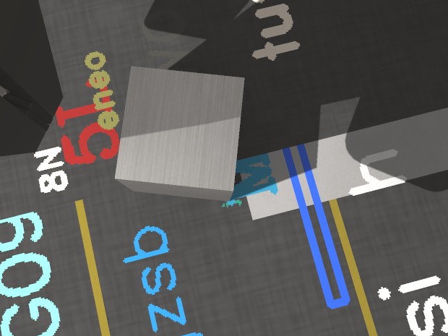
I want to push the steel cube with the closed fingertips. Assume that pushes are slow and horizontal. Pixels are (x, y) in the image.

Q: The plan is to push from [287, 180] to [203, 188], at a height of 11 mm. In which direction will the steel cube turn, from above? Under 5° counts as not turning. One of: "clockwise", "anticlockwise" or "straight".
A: clockwise
